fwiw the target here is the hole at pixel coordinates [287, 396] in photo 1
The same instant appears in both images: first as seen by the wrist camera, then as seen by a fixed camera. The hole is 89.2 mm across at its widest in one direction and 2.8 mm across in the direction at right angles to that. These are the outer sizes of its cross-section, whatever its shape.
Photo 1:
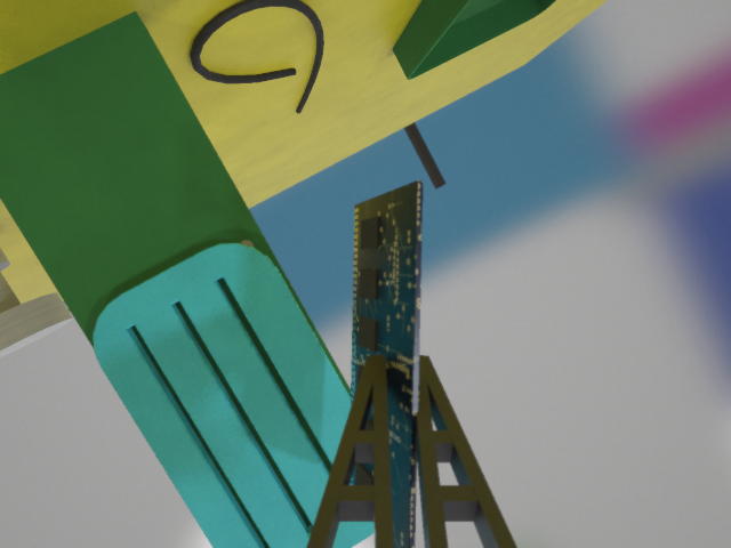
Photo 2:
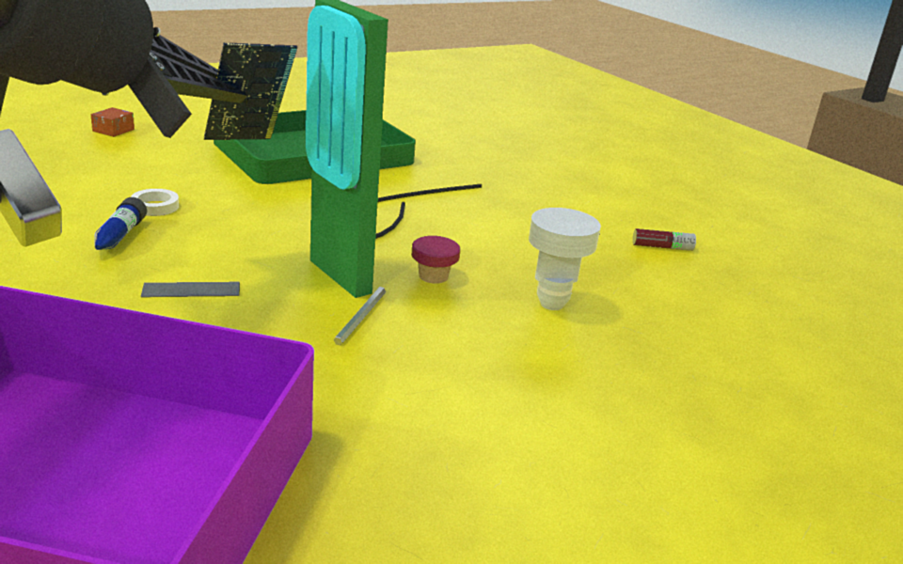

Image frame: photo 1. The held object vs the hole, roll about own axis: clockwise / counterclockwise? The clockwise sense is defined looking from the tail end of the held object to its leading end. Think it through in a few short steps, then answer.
Across its leading end, its midline runs from (351, 480) to (356, 211)
Matched to the hole, that would run from (414, 455) to (288, 227)
So it's rolled about 31° clockwise
Answer: clockwise
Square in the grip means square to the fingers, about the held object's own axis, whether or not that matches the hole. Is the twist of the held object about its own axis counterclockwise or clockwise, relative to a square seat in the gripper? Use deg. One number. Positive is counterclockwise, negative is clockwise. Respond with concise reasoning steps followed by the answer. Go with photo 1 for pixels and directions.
Across its leading end, its midline runs from (351, 480) to (356, 211)
Square in the fingers, that would run from (354, 480) to (353, 211)
So it's rolled about 1° clockwise
Answer: -1
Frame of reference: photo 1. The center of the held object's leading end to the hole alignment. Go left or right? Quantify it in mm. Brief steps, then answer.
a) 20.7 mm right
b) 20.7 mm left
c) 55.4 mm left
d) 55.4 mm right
Leading end at (354, 346), hole at (287, 396)
Gap along the axis ≈ 12.1 mm
Pushed straight in, it lands at (349, 339)
Its miss has a component of 62.5 px right
Scale that way ≈ 3.02 px/mm
Offset = 62.5 / 3.02 = 20.7 mm
Answer: b
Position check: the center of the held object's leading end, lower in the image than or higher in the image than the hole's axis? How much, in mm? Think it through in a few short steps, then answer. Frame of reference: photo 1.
Leading end at (354, 346), hole at (287, 396)
Gap along the axis ≈ 12.1 mm
Pushed straight in, it lands at (349, 339)
Its miss has a component of 54.9 px up in the image
Scale that way ≈ 2.98 px/mm
Offset = 54.9 / 2.98 = 18.4 mm
Answer: 18.4 mm higher
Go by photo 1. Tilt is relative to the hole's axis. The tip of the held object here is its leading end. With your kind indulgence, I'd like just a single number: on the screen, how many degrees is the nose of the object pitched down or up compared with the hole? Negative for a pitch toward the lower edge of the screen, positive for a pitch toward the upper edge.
-2°
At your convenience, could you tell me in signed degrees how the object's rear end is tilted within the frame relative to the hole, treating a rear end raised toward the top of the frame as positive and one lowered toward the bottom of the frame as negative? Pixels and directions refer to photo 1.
+2°
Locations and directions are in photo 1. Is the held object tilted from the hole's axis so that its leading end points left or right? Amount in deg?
10° left
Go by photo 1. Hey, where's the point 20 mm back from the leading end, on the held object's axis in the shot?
(375, 356)
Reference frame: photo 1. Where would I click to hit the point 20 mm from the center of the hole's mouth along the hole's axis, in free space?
(287, 415)
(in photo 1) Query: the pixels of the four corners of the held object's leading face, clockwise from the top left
(354, 211), (359, 212), (353, 480), (348, 480)
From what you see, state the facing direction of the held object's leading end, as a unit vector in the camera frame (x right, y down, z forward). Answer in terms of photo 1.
[-0.32, -0.01, 0.95]
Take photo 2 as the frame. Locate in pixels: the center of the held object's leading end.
(283, 94)
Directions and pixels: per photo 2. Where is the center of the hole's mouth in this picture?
(319, 95)
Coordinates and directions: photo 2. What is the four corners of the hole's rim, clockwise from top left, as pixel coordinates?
(319, 27), (321, 28), (318, 158), (316, 157)
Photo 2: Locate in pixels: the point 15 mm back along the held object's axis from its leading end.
(261, 94)
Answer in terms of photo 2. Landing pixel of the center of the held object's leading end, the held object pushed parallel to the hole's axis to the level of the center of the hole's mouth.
(299, 93)
